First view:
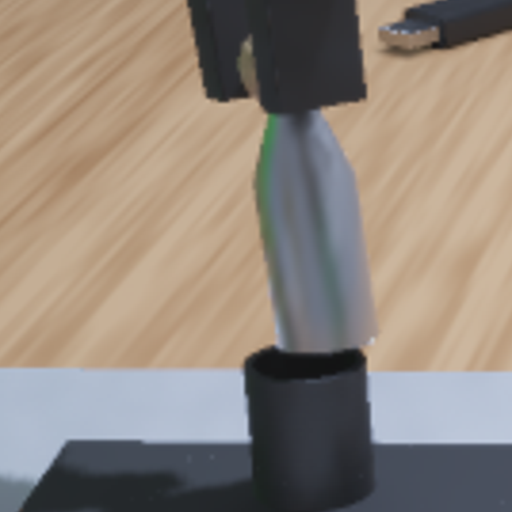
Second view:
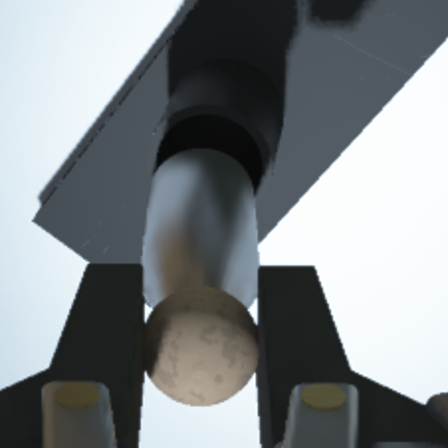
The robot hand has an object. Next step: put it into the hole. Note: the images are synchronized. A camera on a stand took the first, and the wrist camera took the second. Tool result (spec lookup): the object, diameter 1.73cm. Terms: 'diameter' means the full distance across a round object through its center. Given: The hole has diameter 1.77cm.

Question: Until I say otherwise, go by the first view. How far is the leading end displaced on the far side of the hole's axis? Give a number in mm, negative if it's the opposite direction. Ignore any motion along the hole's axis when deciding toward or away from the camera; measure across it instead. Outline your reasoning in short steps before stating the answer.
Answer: The first view: leading end at (329, 342), hole at (304, 361)
The second view: leading end at (201, 197), hole at (209, 165)
Let g be the gap along the axis, d the offset away from the first view's camera, and s the offset to the right in the first view
s ≈ 4.3 mm
In the first view it looks 3.0 mm out along the axis: 0.93 g + 0.36 d = 3.0
In the second view it looks 0.5 mm across the axis (right is positive): 0.99 d - 0.13 s = 0.5
Solving: g = 2.8 mm, d = 1.1 mm
So: 1.1

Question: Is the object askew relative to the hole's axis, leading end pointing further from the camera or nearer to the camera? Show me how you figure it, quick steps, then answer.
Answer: If it were straight, the object would be seen about 69° from end-on
It's seen about 76° from end-on
Its rear end leans 76 - 69 = 7° further from the camera, so its leading end points nearer to the camera
So: nearer

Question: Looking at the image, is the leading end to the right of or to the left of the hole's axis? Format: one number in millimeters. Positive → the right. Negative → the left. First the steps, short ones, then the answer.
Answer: Leading end at (329, 342), hole at (304, 361)
Gap along the axis ≈ 2.8 mm
Pushed straight in, it lands at (330, 357)
Its miss has a component of 25.8 px to the right
Scale that way ≈ 5.94 px/mm
Offset = 25.8 / 5.94 = 4.3 mm
So: 4.3

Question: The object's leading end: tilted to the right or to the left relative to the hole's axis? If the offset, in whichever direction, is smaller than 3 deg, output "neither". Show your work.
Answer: Leading end at (329, 342)
30 mm back along its center line: (303, 172)
If it were straight, that would be at (316, 176)
The difference has a component of 12.4 px to the left
At about 6.07 px/mm, that's 12.4 / 6.07 = 2.0 mm
Its rear end leans asin(2.0 / 30) = 4° that way, so its leading end points to the right
So: right
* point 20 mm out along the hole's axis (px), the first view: (295, 252)
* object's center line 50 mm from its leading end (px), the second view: (200, 353)
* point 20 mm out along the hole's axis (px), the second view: (191, 216)
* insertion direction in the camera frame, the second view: [0.14, -0.53, 0.84]
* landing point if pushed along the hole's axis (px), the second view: (203, 190)
